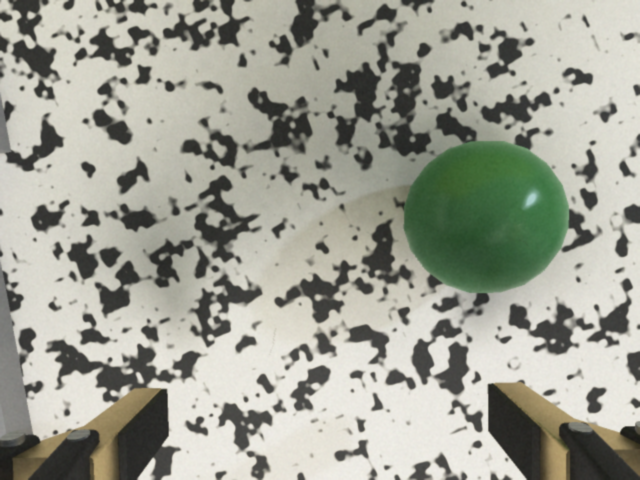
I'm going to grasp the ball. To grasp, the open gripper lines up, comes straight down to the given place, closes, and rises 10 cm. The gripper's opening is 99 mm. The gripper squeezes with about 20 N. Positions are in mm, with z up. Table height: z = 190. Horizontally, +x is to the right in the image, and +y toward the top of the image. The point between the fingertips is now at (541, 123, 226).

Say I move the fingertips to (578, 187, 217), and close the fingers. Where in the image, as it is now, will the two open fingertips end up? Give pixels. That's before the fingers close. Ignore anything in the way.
(289, 207) and (592, 201)

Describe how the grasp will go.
It's held firmly, and lifts cleanly.

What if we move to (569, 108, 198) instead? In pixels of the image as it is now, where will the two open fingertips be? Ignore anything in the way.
(271, 418) and (531, 414)

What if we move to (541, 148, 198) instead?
(196, 314) and (458, 309)
